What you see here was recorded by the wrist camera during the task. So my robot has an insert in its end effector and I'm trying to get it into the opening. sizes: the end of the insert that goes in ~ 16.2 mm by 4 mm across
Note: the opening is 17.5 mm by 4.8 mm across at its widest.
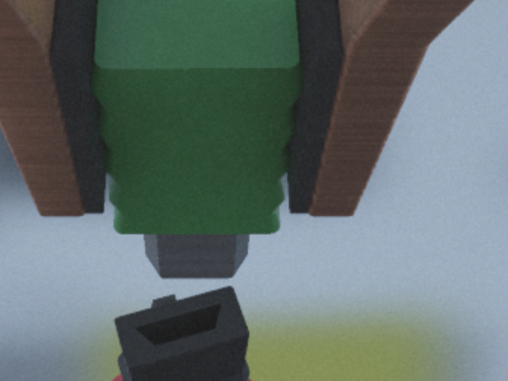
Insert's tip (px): [196, 268]
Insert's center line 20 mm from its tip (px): [196, 184]
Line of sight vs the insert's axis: 33°
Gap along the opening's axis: 24.6 mm
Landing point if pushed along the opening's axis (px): [196, 331]

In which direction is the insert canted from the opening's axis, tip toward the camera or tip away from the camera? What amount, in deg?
5° toward

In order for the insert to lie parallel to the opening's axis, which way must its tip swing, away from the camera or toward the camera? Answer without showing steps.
Away

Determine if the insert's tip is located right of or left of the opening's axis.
Right

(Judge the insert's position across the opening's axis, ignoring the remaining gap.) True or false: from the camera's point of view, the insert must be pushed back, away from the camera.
True

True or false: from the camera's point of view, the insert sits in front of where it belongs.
True

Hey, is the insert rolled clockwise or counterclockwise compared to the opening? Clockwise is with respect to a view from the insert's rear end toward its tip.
Clockwise

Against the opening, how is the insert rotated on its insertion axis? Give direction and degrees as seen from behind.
Clockwise 17°
